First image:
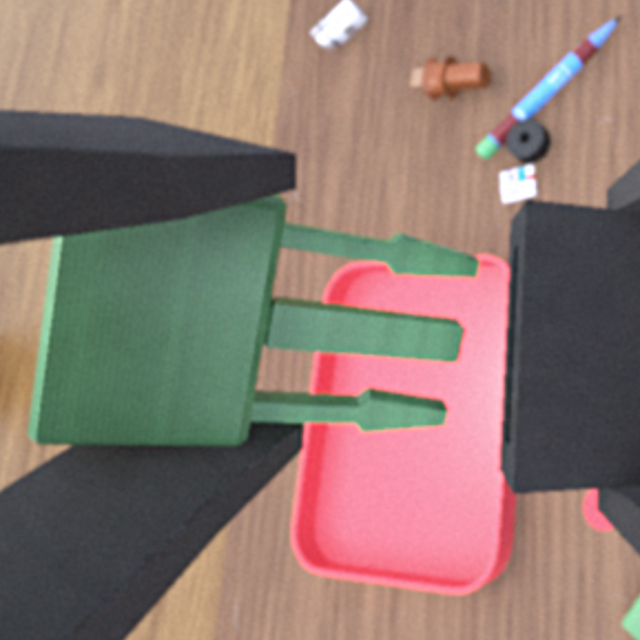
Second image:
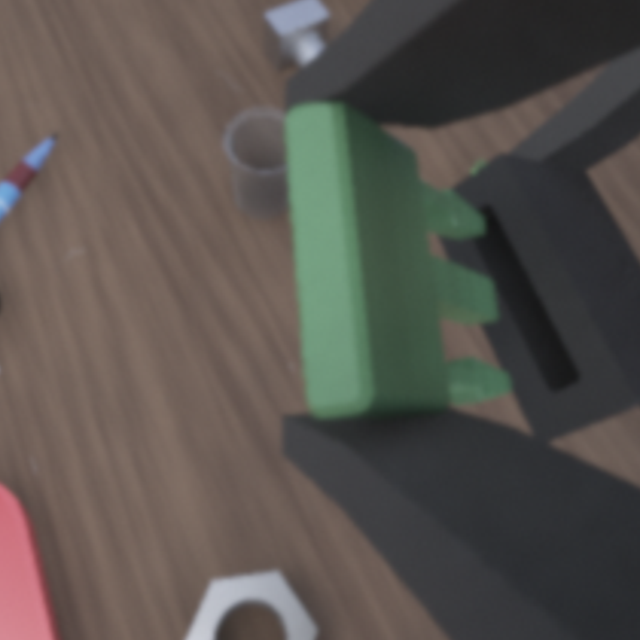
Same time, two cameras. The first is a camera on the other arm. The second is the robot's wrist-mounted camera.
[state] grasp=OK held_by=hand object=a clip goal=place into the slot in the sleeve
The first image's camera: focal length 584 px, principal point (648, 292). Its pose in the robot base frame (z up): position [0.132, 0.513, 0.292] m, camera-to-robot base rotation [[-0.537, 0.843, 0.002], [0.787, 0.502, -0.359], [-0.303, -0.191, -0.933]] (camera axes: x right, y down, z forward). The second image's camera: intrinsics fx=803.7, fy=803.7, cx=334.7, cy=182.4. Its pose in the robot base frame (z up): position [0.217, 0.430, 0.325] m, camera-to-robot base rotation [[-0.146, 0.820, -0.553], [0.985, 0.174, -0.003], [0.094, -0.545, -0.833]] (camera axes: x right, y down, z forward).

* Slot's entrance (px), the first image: (511, 343)
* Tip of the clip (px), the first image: (459, 340)
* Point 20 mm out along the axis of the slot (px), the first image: (383, 339)
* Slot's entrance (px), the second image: (519, 294)
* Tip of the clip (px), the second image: (481, 303)
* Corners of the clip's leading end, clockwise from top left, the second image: (453, 221), (482, 214), (512, 393), (480, 397)
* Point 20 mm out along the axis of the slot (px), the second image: (458, 298)
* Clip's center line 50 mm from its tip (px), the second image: (321, 246)
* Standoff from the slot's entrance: 8.4 mm
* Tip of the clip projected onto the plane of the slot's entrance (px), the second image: (505, 301)
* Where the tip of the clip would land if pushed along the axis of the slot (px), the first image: (509, 342)
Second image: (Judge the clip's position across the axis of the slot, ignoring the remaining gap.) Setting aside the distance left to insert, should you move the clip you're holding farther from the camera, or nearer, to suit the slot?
Nearer
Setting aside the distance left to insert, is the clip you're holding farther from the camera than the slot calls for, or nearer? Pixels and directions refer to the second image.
Farther
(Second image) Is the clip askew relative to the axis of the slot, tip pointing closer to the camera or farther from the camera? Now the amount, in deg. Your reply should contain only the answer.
Farther, 9°
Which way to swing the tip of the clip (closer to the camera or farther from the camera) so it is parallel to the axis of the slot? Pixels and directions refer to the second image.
Closer
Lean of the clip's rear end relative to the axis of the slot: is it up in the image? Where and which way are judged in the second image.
Yes
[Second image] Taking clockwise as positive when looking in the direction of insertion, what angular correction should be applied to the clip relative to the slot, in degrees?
-16°
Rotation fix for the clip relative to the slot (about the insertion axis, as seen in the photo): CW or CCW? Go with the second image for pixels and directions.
CCW
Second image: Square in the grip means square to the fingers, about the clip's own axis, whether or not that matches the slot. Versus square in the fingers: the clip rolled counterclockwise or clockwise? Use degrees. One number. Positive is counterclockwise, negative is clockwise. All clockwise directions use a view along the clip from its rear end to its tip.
12
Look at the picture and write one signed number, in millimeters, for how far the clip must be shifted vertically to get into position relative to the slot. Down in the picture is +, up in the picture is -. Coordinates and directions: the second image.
-1.0 mm
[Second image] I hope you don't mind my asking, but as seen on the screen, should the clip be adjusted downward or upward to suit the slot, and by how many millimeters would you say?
Upward, 1.0 mm
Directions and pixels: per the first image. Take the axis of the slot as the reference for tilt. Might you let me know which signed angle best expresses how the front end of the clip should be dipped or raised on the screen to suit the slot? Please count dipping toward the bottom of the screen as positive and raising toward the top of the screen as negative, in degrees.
-4°
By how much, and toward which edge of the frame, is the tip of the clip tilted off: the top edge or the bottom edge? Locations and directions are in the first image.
4° toward the bottom edge
